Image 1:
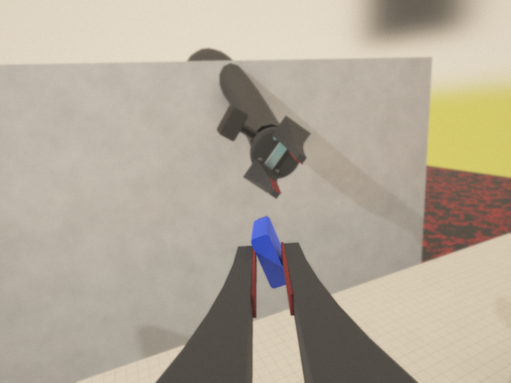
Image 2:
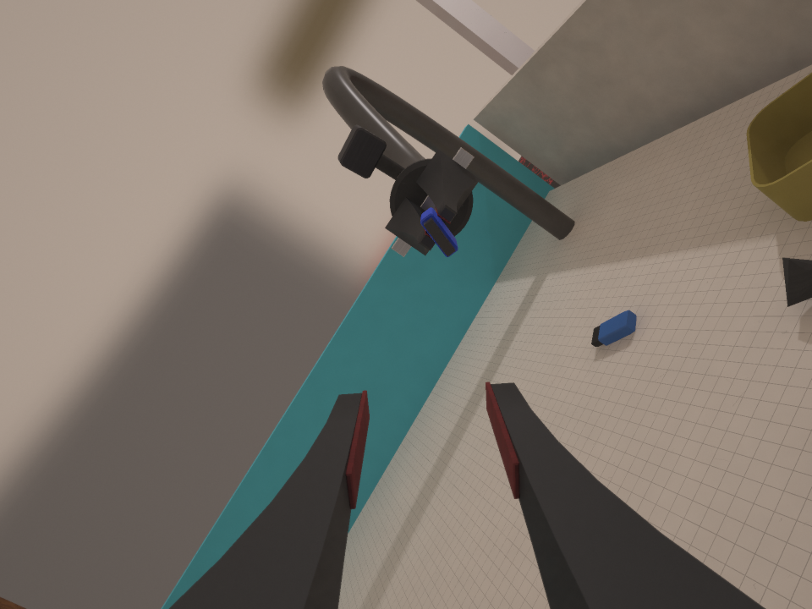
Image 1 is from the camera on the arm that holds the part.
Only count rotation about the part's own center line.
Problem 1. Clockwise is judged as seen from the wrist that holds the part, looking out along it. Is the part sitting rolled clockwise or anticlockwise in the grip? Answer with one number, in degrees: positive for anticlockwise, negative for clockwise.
18
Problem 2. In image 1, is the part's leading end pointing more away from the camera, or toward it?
Away
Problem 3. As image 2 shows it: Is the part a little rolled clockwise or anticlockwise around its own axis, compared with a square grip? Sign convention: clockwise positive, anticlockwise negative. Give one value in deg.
18
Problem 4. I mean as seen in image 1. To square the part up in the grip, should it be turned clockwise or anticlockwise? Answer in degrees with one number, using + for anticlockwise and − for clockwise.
-18
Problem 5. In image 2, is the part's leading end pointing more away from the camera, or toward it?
Toward
